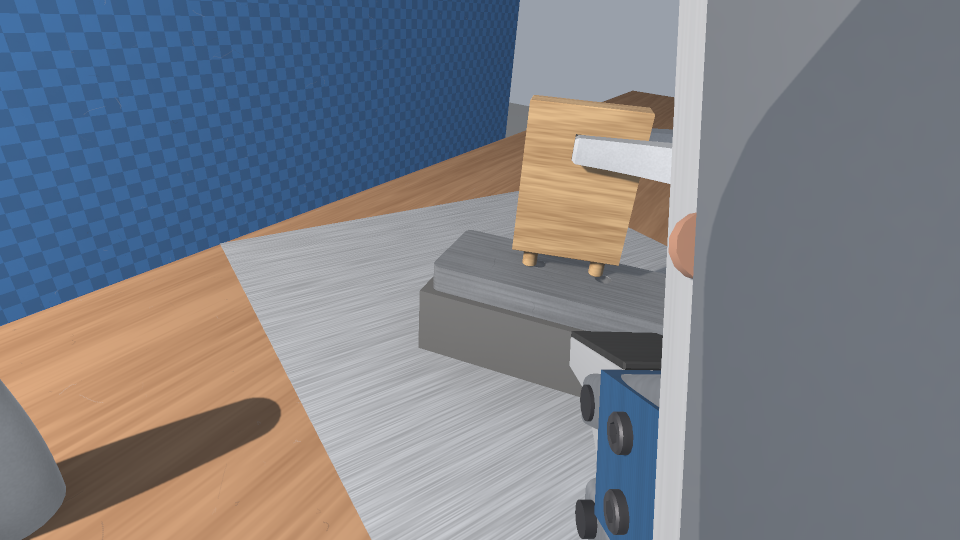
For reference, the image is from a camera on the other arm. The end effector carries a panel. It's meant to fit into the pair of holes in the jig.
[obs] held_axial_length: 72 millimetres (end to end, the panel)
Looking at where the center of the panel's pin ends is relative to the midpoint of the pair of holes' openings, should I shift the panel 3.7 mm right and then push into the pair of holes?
Not yet. Turn the panel 9° clockwise, as seen from its rear end. Then make that move, and slide it straight in.
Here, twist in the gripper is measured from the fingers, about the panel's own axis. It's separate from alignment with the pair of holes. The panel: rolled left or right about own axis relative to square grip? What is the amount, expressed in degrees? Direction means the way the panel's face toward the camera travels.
0°
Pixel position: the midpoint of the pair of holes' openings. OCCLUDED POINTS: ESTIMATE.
(570, 271)
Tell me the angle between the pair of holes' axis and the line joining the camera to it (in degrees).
62
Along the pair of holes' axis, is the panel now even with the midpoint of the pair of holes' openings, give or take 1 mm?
yes
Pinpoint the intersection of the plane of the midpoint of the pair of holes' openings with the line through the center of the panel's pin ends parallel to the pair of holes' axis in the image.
(561, 269)
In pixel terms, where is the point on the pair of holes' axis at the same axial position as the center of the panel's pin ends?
(570, 270)
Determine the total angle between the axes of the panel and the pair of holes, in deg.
0
